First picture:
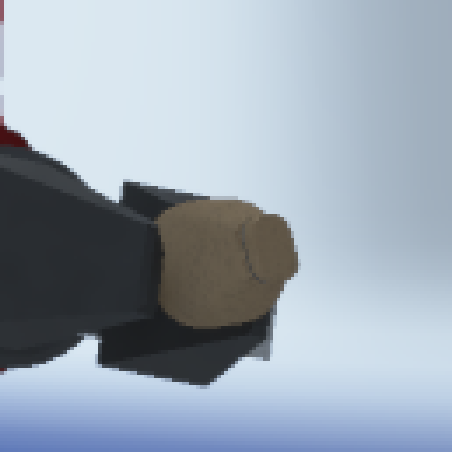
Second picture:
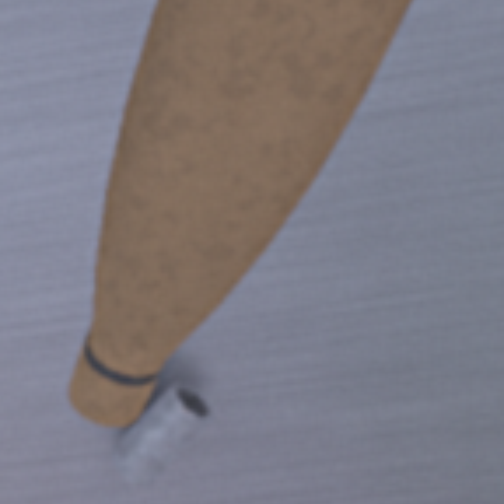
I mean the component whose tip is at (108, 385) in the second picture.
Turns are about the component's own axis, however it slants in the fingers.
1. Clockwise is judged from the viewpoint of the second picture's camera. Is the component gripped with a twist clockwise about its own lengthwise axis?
yes
